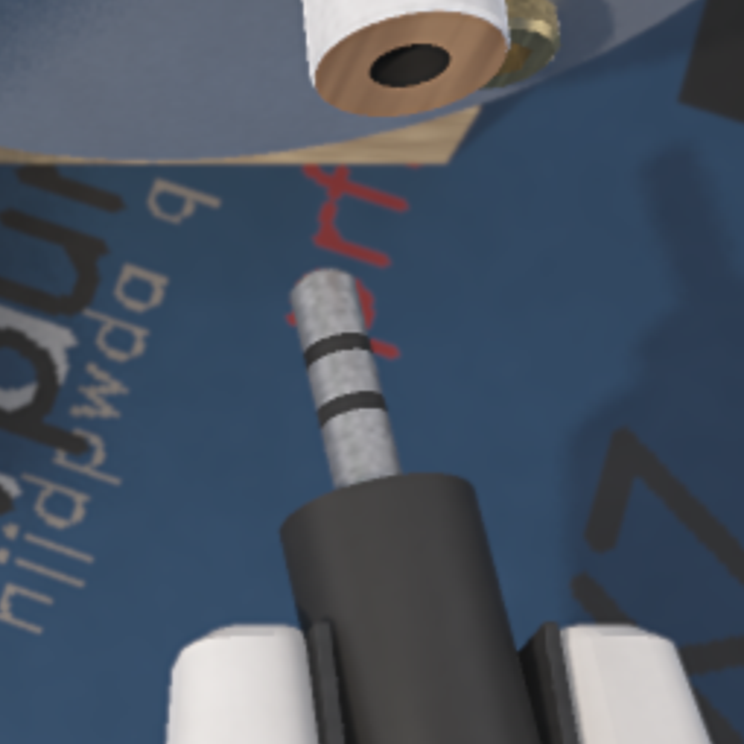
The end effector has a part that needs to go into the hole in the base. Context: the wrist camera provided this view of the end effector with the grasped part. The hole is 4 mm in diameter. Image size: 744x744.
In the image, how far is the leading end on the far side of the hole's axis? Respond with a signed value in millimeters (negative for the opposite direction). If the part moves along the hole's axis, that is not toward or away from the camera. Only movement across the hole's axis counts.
8
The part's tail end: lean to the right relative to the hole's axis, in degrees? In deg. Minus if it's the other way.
7
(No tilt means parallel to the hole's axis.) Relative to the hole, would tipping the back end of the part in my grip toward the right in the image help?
No
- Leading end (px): (320, 280)
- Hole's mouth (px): (409, 65)
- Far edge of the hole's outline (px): (410, 86)
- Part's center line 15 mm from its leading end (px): (380, 531)
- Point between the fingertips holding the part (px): (417, 645)
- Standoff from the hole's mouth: 7 mm
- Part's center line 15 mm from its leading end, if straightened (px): (345, 537)
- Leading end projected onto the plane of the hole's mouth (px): (309, 165)
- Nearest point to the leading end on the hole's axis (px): (423, 188)
